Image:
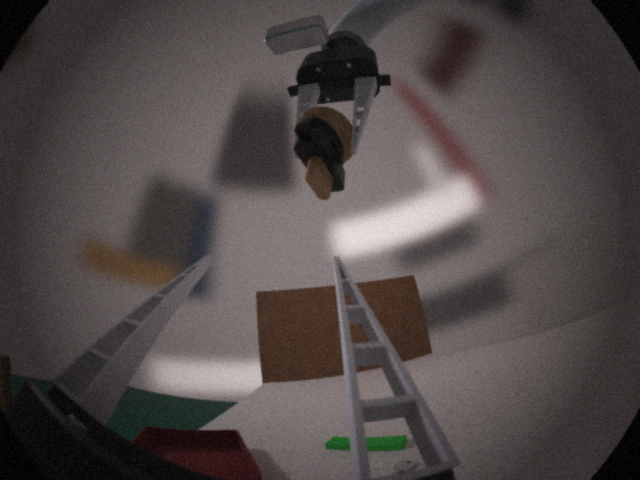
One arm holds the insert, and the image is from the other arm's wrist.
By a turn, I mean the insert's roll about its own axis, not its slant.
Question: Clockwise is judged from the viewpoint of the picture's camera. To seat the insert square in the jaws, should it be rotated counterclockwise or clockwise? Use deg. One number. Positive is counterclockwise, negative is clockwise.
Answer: -8
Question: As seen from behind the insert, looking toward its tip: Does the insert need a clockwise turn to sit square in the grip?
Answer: No
